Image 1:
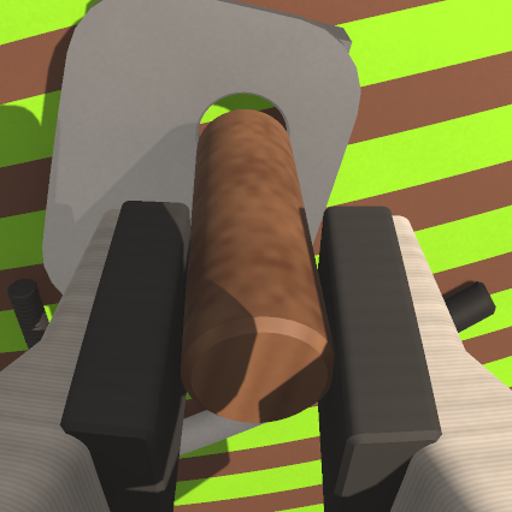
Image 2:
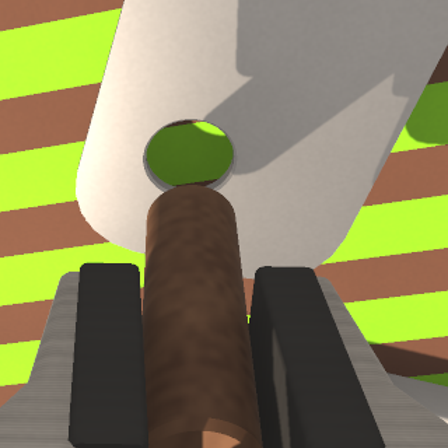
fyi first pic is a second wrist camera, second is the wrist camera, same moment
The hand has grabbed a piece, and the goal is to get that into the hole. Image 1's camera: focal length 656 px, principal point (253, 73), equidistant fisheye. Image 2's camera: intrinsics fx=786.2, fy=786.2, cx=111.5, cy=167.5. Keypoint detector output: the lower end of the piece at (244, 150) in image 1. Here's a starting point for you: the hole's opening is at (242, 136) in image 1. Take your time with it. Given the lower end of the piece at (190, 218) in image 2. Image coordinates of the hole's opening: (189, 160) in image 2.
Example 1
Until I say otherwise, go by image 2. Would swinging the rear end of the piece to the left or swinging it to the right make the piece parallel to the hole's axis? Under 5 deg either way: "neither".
neither
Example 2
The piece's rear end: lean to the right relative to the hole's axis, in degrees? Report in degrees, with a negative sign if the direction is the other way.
0
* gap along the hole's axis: 10.7 mm
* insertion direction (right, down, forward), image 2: [0.06, -0.53, 0.84]
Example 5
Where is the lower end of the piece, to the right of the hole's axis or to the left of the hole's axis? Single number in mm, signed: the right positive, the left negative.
-0.2
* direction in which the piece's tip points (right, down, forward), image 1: [-0.04, -0.34, 0.94]
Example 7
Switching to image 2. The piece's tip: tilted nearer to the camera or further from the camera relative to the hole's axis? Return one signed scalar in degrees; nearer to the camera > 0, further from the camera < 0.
0
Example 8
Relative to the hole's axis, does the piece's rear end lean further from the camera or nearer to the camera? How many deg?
0 deg
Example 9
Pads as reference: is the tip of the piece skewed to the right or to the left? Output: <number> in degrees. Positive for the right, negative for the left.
3
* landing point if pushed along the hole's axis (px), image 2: (189, 177)
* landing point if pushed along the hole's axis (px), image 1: (241, 117)
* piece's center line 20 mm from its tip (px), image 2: (194, 317)
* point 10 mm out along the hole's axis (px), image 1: (244, 167)
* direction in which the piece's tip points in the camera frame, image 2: [0.06, -0.53, 0.84]
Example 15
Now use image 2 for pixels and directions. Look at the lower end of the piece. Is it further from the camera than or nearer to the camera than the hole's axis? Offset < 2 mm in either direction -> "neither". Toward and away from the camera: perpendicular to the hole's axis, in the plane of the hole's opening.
further
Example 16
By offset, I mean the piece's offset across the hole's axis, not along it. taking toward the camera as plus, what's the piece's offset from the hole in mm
-3.0 mm
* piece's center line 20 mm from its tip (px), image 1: (249, 235)
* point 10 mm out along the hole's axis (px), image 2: (191, 197)
